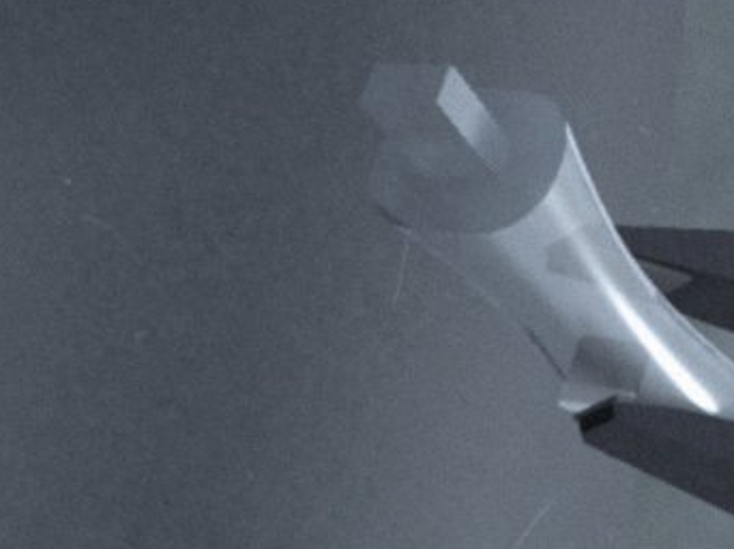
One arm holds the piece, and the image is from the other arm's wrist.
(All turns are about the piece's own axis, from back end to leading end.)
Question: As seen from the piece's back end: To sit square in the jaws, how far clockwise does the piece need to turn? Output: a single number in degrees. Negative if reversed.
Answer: 26.0
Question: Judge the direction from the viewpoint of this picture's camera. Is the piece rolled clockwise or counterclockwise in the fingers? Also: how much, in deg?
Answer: 26.0° clockwise
